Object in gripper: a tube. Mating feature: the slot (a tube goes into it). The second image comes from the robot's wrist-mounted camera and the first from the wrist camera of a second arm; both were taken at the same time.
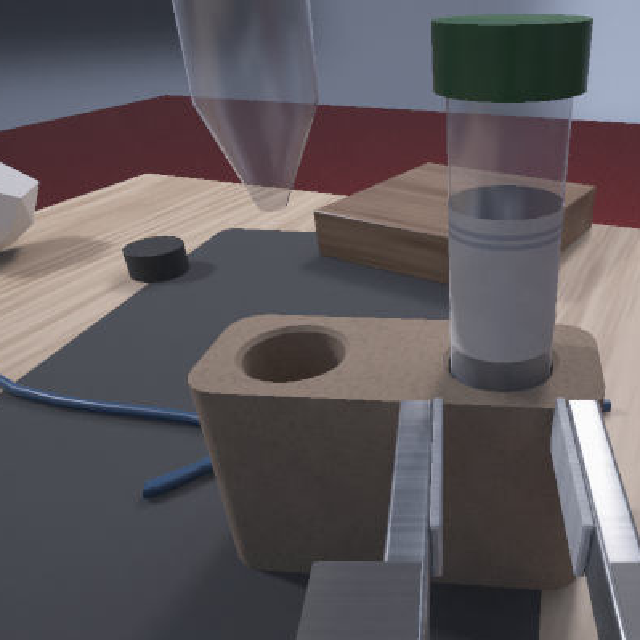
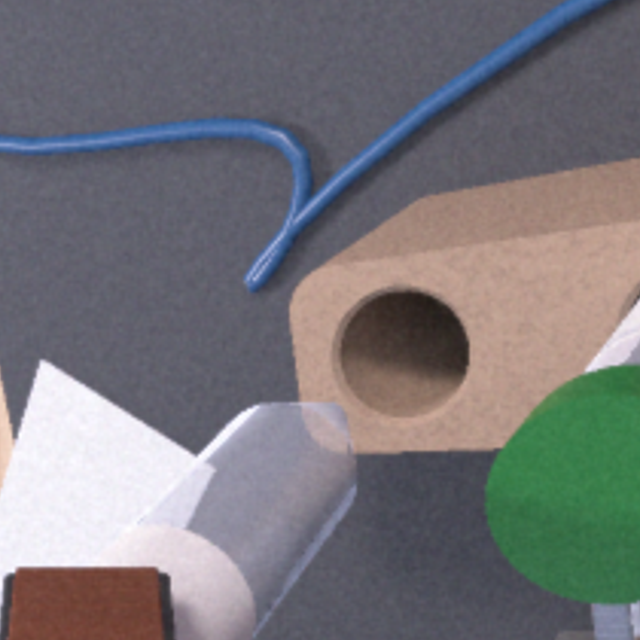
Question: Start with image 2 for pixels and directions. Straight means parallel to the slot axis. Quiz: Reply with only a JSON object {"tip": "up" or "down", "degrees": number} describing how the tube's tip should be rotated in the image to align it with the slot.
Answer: {"tip": "down", "degrees": 2}

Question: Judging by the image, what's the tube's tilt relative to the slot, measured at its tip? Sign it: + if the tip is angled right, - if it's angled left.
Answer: -4°

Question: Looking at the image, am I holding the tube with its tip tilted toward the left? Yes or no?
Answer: Yes

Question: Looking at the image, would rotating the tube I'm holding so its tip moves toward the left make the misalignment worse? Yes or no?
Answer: Yes

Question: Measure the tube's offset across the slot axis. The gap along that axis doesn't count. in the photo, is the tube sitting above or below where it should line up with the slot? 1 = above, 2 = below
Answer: 1

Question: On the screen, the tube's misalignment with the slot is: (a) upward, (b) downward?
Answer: (a) upward

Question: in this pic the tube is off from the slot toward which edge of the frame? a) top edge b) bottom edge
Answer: a
